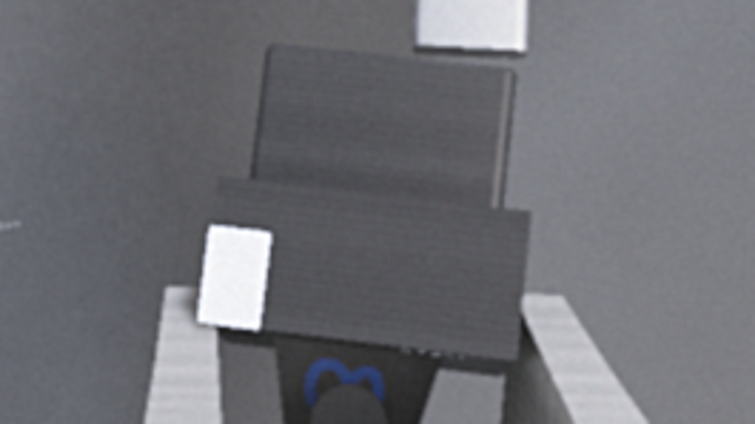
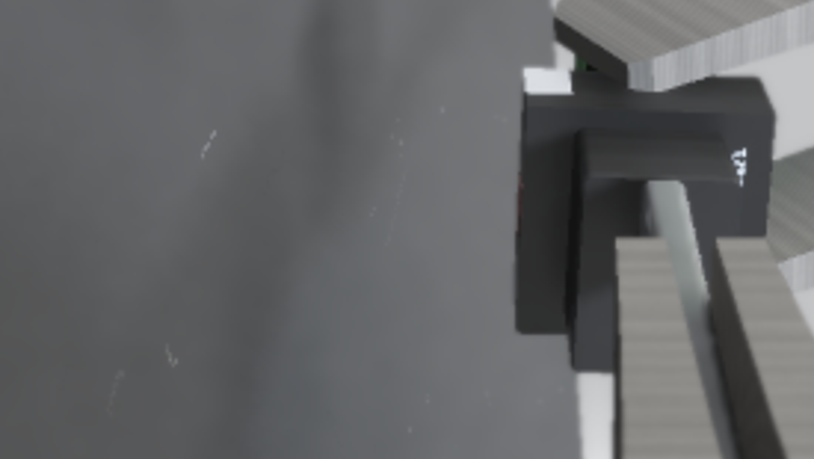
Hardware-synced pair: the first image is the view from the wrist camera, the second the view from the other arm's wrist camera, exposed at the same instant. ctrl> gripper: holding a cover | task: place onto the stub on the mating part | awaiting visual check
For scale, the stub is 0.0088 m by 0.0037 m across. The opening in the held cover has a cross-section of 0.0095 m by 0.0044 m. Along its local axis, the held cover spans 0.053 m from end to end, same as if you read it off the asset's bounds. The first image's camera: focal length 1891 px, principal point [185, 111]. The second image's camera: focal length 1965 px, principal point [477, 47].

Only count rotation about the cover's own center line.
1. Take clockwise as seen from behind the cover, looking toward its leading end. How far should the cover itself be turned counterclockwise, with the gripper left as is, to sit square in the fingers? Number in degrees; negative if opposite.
-7

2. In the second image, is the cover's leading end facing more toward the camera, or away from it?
toward

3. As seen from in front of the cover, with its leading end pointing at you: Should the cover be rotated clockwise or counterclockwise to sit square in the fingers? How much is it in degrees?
7 deg counterclockwise

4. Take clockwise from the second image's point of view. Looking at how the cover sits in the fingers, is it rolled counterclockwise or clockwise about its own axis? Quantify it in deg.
7 deg clockwise
